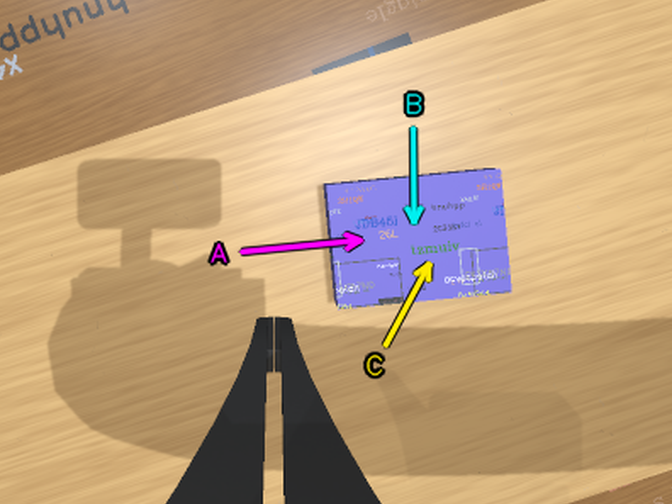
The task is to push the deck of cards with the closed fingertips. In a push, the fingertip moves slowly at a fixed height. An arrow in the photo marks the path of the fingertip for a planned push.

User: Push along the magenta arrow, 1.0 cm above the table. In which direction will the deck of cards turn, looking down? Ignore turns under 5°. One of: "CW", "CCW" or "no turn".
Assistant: no turn
